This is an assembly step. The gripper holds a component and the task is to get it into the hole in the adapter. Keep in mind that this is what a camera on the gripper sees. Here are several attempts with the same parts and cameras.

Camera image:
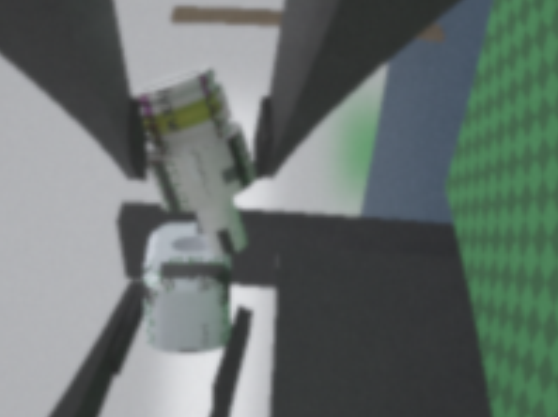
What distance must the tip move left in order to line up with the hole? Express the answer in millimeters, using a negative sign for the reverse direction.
9.2
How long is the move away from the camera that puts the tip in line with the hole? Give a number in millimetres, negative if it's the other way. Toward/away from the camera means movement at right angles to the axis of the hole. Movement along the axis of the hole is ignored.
7.2
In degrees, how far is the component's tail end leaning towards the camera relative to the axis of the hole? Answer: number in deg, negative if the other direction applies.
1
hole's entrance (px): (191, 244)

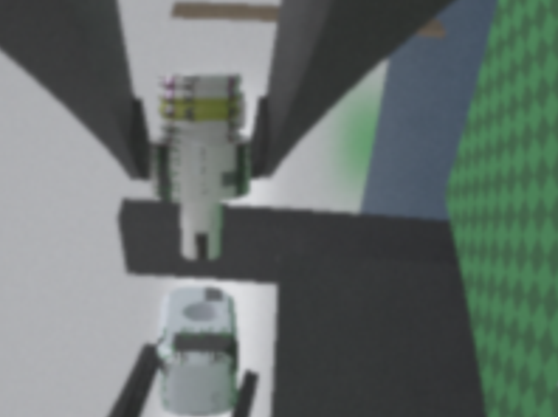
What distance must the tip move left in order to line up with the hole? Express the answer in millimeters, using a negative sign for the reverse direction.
0.1
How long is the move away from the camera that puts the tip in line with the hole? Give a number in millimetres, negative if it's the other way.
10.4
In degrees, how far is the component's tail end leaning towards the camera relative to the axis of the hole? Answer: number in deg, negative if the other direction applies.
-6
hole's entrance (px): (201, 311)

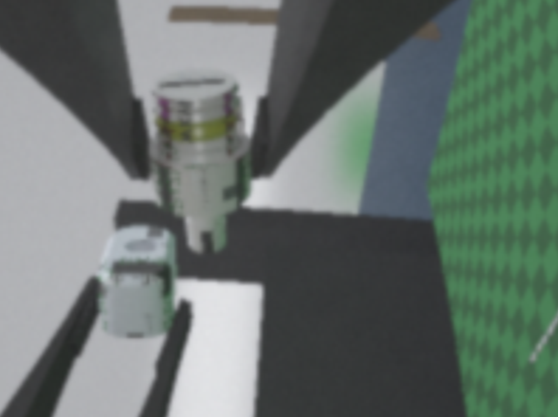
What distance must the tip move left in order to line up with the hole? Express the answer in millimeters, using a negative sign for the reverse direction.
17.7
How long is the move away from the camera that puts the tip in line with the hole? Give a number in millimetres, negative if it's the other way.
27.7
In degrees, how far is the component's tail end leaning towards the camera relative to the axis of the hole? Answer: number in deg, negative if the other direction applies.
13
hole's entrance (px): (141, 245)

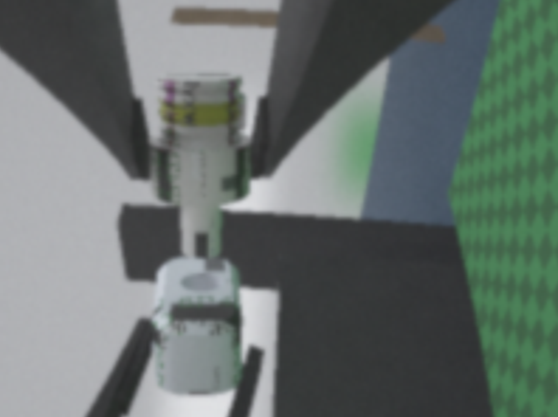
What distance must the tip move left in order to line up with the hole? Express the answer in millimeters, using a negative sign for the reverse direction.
0.0
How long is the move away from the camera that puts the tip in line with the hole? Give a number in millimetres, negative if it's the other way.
0.0
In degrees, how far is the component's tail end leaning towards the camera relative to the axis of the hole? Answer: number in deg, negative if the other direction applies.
0
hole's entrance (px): (201, 281)

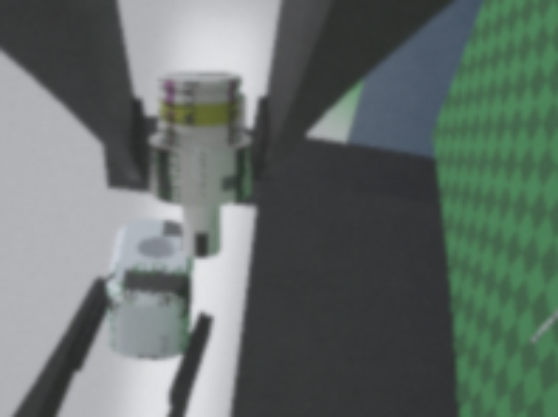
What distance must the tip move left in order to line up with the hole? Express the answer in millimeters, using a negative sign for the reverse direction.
10.9
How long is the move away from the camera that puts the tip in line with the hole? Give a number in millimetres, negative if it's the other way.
7.3
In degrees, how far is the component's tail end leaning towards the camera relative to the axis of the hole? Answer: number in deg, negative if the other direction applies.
-8
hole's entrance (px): (157, 247)
